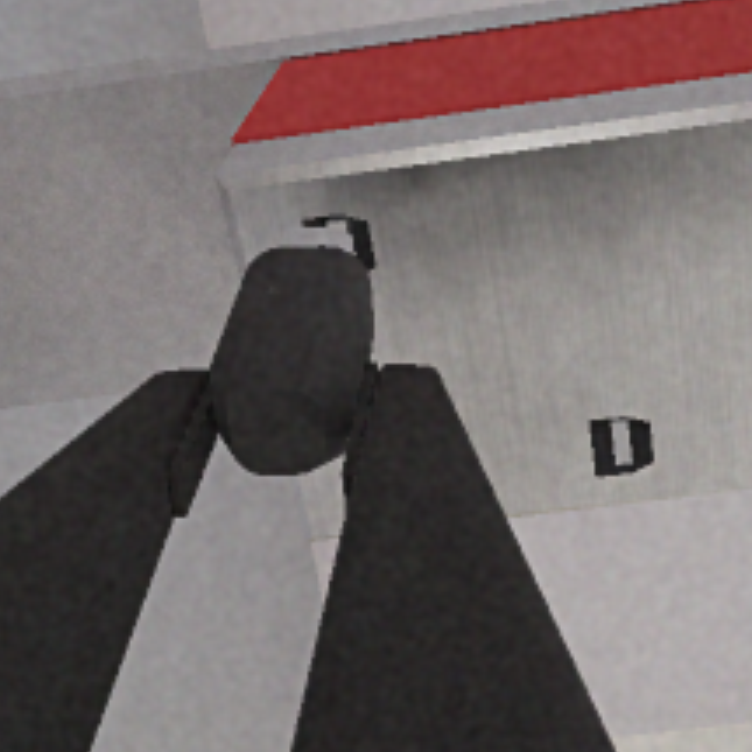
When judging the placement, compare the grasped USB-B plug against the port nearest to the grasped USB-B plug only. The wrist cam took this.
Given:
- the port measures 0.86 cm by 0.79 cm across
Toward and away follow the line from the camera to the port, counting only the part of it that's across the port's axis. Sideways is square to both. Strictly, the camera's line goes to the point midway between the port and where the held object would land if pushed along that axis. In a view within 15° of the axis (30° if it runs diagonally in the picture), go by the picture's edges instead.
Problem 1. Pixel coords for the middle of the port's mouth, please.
[340, 248]

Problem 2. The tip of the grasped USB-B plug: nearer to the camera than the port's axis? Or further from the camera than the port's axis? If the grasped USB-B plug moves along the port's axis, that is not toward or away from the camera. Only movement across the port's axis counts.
Nearer

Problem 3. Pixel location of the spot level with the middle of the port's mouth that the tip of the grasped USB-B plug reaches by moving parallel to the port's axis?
[336, 218]

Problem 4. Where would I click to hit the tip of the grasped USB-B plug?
[322, 260]

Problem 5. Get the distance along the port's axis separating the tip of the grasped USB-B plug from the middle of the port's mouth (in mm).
14.2

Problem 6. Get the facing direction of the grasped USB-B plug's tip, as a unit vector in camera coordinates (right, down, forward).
[-0.01, -0.49, 0.87]

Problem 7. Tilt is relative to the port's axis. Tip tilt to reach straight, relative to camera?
2° away from the camera.

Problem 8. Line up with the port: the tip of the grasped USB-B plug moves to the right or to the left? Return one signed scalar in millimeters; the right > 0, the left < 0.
1.6

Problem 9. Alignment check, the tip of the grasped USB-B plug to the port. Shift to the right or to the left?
Right

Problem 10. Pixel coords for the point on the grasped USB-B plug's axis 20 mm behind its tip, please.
[301, 340]

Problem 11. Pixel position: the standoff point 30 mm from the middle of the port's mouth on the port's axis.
[307, 351]

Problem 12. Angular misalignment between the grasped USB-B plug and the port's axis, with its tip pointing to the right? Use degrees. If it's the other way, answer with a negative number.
-2

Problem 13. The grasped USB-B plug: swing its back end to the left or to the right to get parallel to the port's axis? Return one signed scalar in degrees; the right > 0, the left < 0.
-2
